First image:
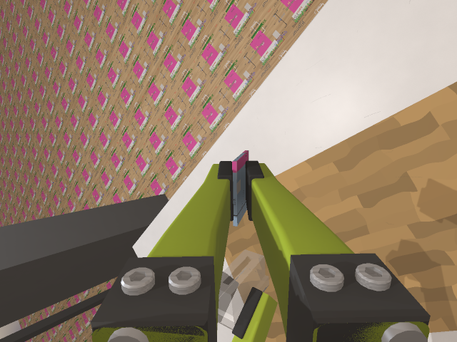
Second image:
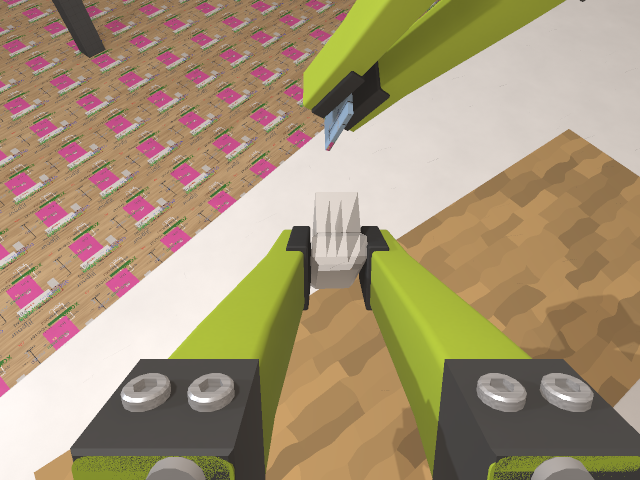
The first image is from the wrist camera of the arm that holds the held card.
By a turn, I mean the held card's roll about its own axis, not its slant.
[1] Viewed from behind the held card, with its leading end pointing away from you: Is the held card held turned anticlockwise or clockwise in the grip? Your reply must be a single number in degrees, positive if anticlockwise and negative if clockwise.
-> -17.0
